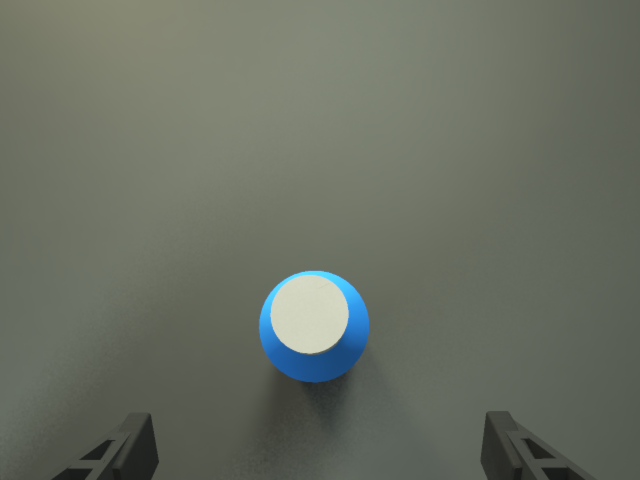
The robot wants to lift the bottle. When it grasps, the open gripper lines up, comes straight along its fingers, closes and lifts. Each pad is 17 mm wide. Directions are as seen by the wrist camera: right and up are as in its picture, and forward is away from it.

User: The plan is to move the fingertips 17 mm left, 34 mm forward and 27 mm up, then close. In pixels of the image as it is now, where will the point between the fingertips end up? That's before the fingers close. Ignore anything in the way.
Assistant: (275, 329)

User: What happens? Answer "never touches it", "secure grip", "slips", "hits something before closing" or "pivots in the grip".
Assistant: secure grip
